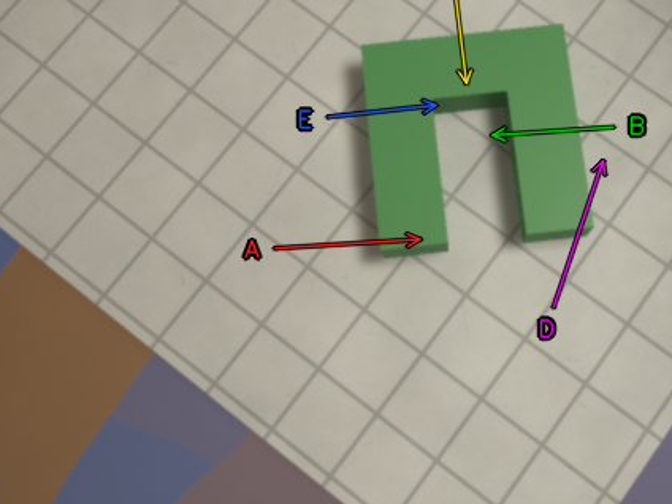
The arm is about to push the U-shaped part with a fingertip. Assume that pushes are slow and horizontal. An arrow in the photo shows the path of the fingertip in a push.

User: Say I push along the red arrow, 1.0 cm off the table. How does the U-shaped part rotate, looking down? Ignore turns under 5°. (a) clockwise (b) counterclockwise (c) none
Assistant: b
